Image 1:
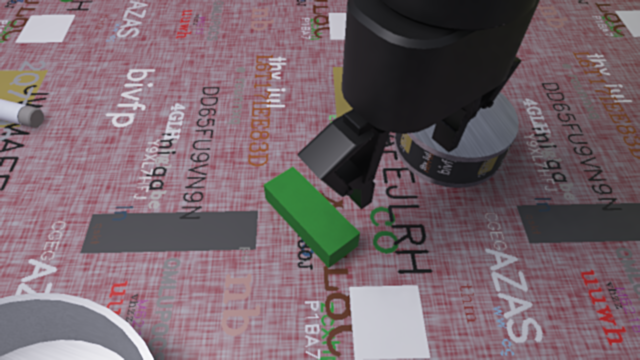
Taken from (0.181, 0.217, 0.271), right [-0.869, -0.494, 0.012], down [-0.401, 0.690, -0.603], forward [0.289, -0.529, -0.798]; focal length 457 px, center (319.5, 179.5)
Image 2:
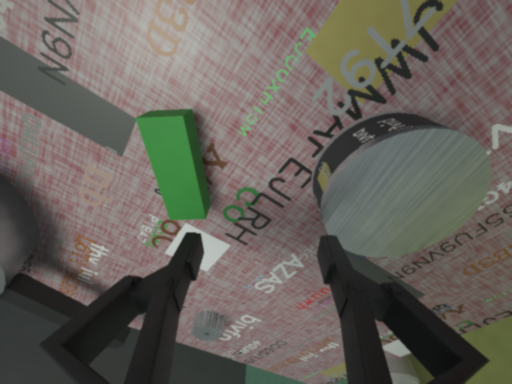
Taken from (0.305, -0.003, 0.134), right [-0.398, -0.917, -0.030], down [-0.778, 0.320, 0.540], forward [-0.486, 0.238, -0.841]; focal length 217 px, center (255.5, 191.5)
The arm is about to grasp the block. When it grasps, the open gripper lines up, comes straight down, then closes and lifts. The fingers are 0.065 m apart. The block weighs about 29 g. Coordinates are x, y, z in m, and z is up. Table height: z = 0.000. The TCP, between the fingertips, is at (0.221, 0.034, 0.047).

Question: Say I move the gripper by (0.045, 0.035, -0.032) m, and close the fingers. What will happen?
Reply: It's held firmly, and lifts cleanly.
